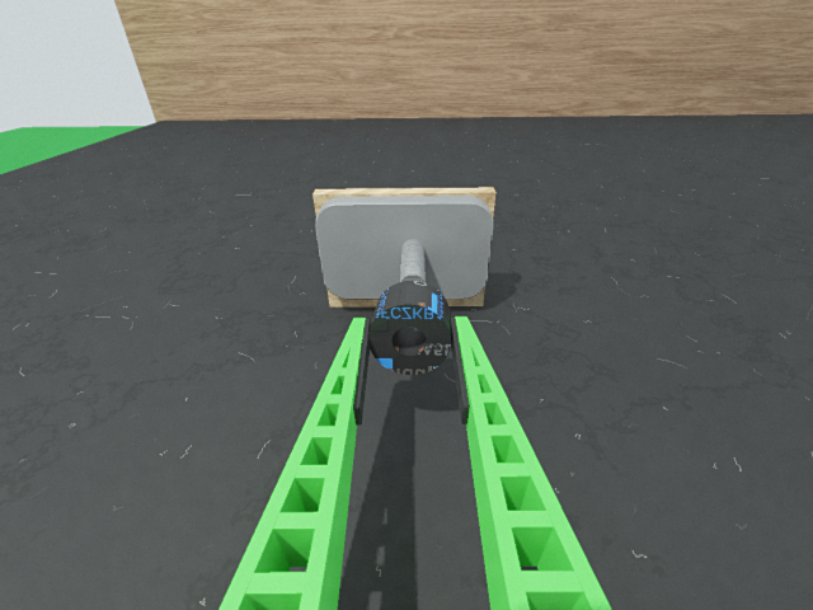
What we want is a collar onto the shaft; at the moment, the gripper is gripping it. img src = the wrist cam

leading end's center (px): (412,314)
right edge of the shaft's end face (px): (425,286)
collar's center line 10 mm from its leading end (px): (410,327)
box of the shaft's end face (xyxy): [399, 274, 425, 296]
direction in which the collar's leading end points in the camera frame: [0.07, -0.46, 0.88]
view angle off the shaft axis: 32°
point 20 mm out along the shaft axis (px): (412,313)
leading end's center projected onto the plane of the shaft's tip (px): (412,285)

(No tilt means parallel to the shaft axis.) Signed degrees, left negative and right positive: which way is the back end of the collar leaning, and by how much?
-3°

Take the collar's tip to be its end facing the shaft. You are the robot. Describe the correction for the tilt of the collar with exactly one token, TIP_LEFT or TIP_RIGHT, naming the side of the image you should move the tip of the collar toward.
TIP_LEFT

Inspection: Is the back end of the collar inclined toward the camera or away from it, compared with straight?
The back end is inclined 7° toward the camera.

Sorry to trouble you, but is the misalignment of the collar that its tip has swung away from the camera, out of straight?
Yes
